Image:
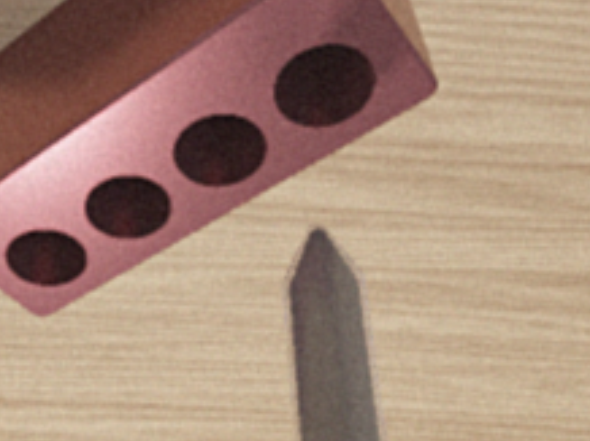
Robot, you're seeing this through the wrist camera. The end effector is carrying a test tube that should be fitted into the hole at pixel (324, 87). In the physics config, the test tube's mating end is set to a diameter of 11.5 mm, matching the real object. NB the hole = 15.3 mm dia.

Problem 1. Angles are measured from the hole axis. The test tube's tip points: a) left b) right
b
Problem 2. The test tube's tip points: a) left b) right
b
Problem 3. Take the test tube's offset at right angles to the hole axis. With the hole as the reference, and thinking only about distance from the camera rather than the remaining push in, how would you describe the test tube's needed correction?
Closer to the camera
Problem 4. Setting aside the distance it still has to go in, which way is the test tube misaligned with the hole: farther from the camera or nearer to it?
Farther
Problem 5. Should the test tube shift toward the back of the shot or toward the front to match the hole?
Toward the front
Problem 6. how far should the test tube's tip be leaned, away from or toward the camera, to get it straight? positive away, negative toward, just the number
+3°
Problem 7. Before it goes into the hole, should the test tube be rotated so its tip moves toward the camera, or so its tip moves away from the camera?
It should be rotated so its tip moves away from the camera.
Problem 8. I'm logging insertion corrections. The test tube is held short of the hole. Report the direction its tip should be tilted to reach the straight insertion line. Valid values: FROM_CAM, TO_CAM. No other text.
FROM_CAM
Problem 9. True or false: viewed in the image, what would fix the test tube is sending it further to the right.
True
